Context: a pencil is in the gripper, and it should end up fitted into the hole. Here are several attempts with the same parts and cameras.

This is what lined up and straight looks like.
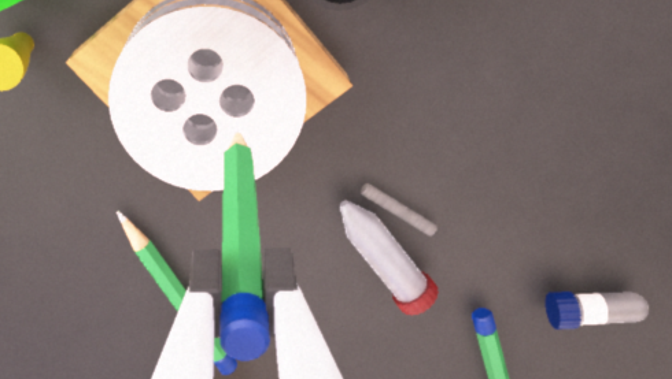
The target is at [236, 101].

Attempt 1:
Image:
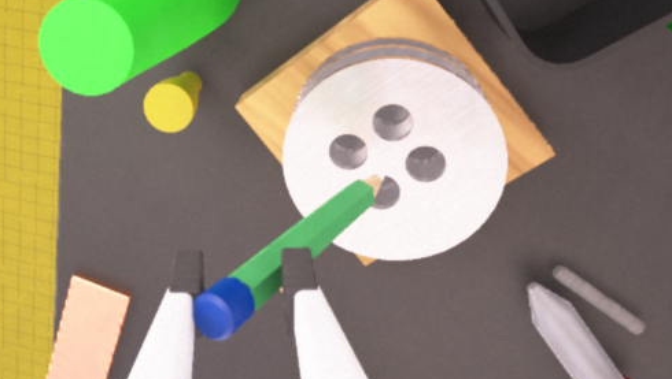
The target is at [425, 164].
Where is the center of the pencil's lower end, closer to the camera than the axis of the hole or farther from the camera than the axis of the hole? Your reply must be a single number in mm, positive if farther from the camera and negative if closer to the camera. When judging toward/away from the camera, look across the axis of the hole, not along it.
-2.7

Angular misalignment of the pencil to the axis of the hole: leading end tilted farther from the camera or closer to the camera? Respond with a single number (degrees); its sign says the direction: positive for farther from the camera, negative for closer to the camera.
+8.7

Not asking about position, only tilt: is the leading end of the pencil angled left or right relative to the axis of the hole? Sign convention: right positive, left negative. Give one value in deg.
+18.3

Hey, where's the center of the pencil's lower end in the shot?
[382, 175]

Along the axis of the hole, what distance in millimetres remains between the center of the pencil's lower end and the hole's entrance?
13.0 mm

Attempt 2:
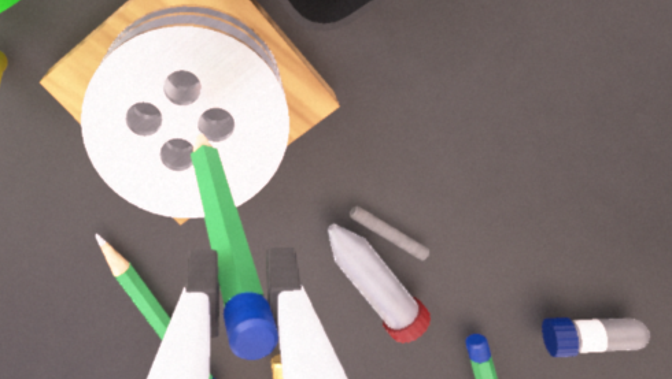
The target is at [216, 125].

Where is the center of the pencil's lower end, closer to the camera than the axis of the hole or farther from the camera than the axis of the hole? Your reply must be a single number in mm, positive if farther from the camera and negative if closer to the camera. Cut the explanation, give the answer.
-2.4

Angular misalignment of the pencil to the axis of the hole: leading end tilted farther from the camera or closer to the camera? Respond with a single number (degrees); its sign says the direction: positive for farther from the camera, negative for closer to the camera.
+0.8

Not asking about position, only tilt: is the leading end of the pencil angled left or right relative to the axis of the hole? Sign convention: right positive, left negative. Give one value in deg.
-8.2

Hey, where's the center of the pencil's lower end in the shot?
[198, 131]

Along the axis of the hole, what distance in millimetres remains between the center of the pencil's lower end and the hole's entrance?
12.7 mm

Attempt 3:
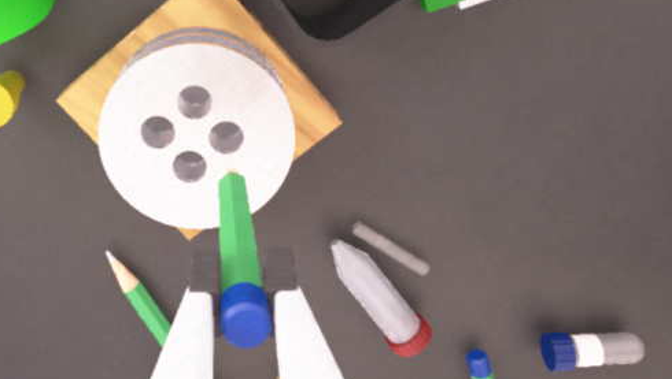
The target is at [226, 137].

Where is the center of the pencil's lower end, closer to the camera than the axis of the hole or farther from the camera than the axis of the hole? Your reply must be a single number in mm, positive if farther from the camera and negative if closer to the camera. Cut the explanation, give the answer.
+1.3

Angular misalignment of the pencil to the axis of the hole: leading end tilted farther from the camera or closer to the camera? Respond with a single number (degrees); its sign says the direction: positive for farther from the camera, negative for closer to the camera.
+5.2

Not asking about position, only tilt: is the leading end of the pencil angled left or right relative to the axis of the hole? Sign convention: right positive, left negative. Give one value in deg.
-1.0

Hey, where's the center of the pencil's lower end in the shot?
[230, 165]

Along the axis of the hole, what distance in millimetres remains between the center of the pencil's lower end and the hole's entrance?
24.3 mm

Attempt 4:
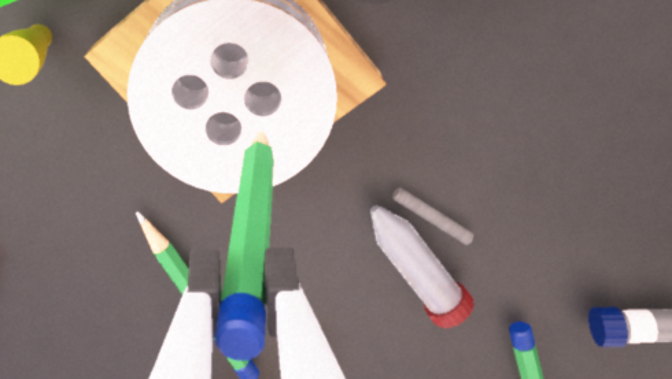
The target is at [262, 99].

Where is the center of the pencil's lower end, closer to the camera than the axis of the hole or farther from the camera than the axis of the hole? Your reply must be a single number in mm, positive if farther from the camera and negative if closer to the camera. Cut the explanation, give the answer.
+5.1

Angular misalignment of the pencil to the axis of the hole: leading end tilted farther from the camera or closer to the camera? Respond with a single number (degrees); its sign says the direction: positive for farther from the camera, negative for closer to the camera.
-0.2

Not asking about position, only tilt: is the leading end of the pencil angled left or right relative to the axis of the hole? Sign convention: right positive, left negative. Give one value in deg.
+2.7

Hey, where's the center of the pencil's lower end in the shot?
[262, 128]

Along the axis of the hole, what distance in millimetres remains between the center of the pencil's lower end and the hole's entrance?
14.0 mm

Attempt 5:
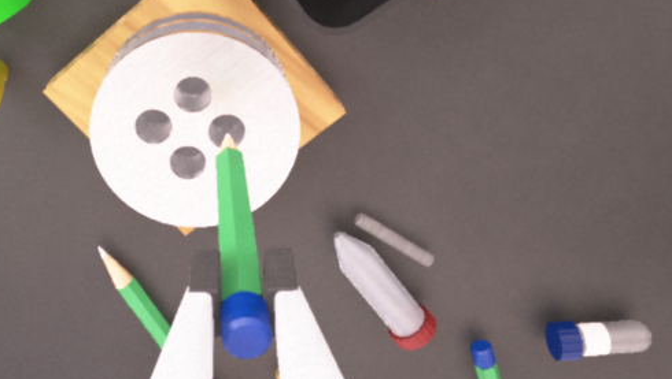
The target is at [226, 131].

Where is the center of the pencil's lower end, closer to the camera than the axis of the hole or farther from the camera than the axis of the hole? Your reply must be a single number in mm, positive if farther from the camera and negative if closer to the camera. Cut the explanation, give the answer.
-2.5

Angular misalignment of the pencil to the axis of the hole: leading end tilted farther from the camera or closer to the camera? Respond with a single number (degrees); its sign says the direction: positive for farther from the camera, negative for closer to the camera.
0.0

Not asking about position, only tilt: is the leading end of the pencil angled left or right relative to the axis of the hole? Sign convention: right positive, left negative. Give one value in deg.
0.0

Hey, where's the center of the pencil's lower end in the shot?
[227, 135]

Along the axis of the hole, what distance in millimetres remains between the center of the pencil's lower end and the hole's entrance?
9.1 mm

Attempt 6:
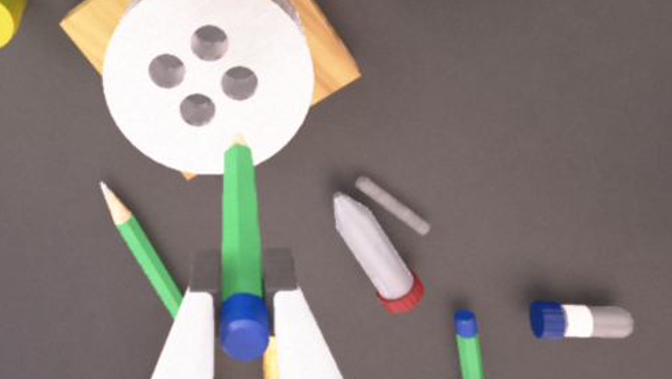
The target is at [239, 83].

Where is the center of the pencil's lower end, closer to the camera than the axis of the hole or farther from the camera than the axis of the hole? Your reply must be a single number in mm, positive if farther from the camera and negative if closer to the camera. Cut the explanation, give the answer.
+10.7

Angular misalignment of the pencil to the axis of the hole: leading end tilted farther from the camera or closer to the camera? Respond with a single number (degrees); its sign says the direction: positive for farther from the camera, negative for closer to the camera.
+3.3

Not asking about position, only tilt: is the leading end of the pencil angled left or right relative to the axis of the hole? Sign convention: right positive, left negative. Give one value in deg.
-0.9

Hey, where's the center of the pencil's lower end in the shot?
[237, 130]

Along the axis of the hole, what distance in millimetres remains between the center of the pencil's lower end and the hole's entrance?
14.9 mm

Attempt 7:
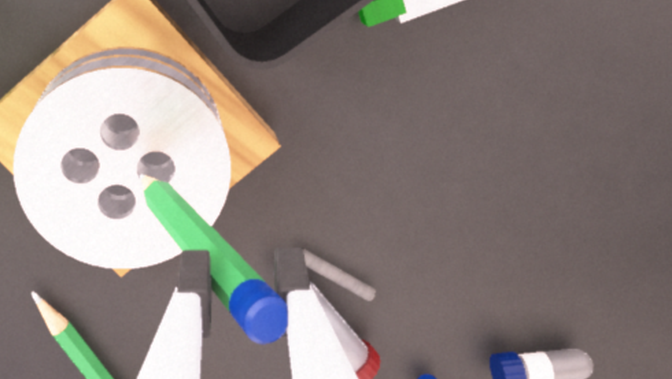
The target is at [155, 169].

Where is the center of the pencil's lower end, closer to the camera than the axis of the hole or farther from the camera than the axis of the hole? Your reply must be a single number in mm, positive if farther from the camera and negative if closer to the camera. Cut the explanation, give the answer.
+0.6

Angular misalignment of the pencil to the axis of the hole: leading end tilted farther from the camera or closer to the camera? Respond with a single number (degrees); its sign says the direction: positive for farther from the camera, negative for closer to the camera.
+7.1

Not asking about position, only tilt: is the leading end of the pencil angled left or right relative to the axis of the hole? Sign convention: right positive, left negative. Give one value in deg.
-14.7

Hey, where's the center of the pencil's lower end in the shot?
[141, 176]

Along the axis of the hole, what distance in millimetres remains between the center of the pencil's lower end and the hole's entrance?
4.7 mm
